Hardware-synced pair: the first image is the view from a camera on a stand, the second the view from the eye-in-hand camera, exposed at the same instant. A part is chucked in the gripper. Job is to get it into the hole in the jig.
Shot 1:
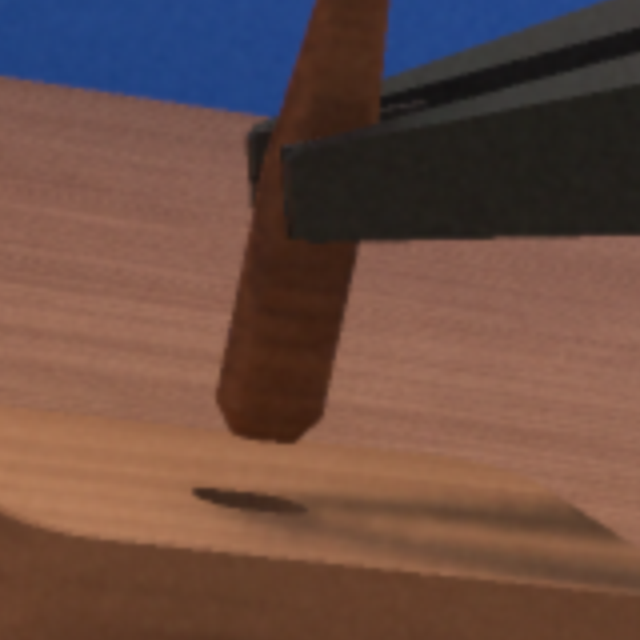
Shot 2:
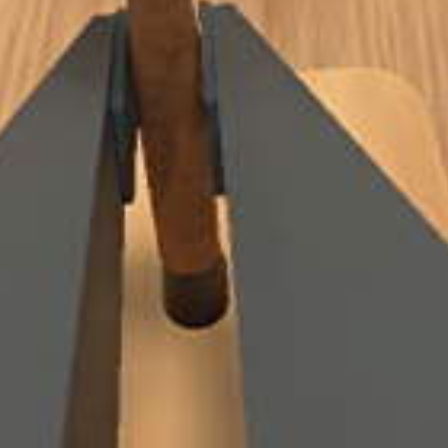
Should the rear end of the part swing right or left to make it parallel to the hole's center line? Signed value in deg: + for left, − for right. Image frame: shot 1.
0
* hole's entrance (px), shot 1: (249,501)
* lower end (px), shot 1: (262,437)
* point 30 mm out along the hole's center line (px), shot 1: (294,283)
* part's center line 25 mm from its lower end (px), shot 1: (300,255)
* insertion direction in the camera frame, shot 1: [-0.17, 0.96, 0.21]
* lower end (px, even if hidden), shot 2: (190,246)
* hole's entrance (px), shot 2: (194,281)
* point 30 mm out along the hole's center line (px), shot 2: (178,150)
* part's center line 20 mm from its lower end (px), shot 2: (178,155)
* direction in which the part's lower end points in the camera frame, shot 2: [0.09, 0.71, 0.69]
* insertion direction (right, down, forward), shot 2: [0.09, 0.71, 0.69]
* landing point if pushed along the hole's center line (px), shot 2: (194,281)
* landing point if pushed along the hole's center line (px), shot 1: (249,501)
